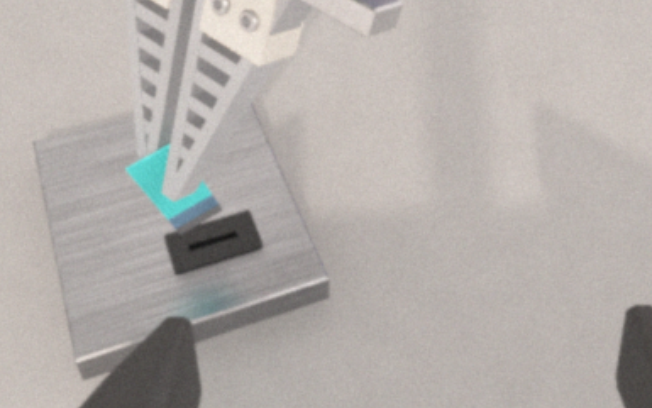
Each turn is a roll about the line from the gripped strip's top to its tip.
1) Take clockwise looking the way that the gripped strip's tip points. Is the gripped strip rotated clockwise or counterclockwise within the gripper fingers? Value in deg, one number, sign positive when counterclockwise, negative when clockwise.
-22
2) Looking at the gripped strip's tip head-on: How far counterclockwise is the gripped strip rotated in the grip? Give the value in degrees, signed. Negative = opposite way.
22
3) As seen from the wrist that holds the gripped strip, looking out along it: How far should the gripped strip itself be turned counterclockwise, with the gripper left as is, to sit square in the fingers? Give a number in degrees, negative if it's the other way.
22
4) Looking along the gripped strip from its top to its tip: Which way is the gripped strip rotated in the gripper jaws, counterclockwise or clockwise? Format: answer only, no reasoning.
clockwise
